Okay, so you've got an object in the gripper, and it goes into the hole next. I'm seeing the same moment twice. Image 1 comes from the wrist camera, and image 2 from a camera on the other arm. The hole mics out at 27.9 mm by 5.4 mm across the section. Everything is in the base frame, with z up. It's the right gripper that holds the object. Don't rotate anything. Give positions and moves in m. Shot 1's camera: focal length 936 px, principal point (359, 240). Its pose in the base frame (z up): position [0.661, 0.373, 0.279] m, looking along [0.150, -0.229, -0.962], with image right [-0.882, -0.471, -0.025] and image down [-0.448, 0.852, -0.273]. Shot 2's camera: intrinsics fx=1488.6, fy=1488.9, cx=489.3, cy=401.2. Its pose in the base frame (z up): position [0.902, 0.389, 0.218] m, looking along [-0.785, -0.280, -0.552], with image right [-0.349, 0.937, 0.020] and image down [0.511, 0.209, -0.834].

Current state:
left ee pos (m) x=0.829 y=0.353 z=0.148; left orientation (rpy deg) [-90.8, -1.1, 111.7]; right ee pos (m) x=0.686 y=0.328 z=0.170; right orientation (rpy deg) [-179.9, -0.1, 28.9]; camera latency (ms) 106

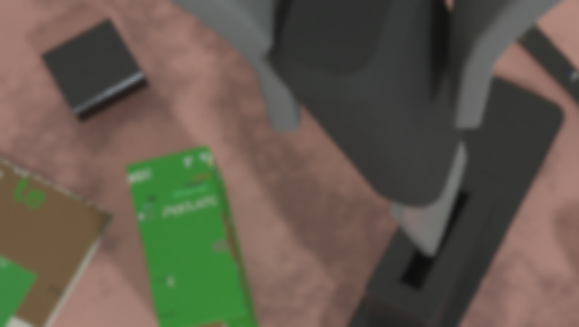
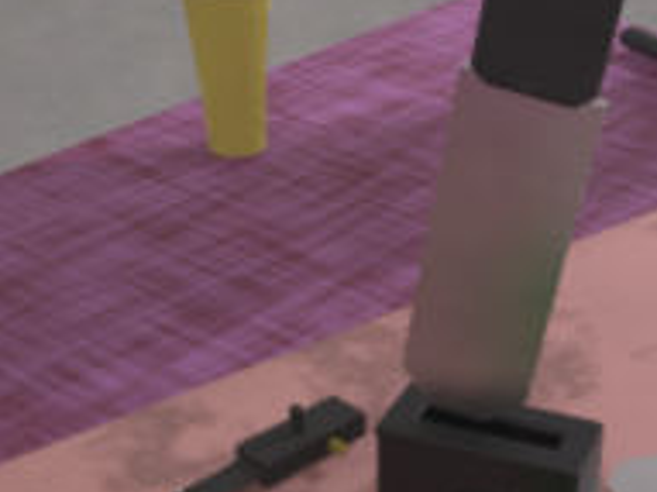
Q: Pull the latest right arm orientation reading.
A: [-179.9, -0.1, 28.9]
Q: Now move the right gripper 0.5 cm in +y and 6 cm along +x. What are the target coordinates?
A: x=0.746 y=0.333 z=0.170
